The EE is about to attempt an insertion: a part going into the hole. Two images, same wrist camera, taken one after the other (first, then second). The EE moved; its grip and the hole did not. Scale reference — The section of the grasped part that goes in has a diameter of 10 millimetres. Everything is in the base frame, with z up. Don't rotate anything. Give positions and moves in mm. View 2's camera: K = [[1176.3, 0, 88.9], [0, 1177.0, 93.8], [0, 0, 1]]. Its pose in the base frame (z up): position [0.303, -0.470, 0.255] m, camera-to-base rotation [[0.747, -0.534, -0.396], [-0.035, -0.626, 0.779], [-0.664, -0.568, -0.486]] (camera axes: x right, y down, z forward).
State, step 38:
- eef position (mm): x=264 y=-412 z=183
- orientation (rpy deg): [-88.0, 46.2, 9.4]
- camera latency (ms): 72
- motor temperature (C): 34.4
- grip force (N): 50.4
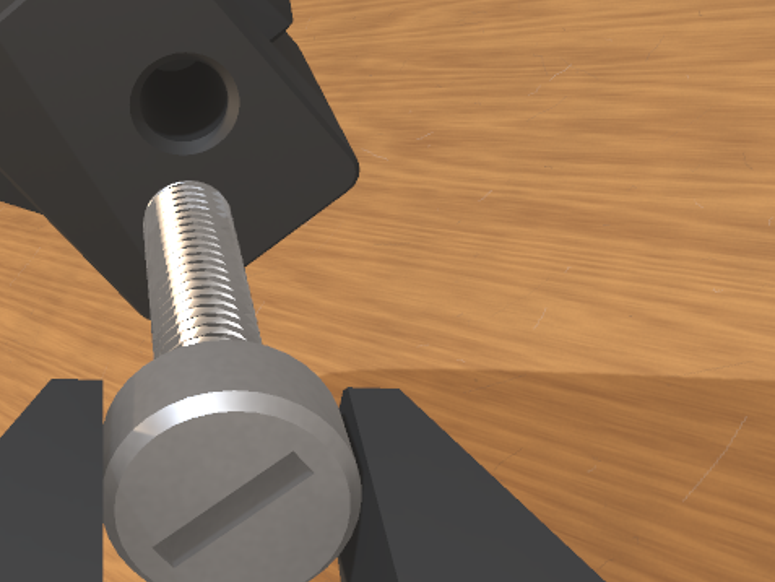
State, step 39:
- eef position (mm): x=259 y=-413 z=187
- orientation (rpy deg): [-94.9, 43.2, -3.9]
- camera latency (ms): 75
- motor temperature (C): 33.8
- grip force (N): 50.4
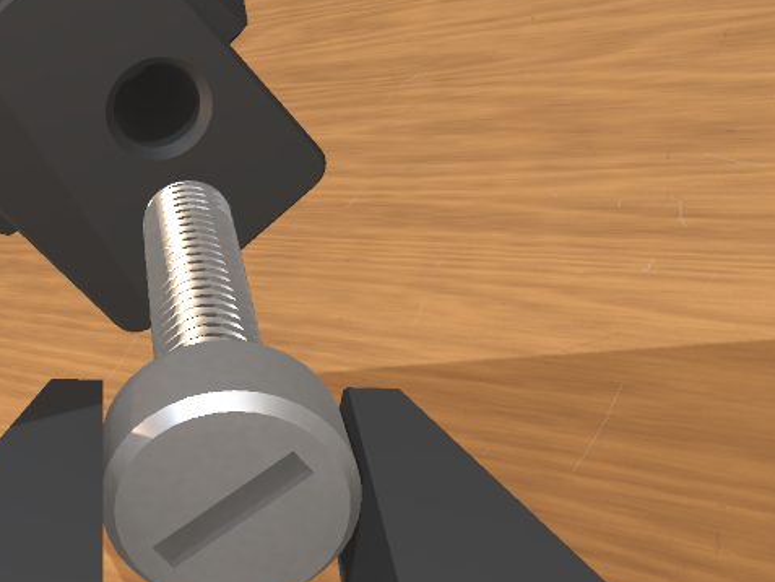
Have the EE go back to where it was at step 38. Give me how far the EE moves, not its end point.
x=5 y=1 z=-4
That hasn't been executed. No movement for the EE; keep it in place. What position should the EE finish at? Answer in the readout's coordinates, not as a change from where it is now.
x=259 y=-413 z=187
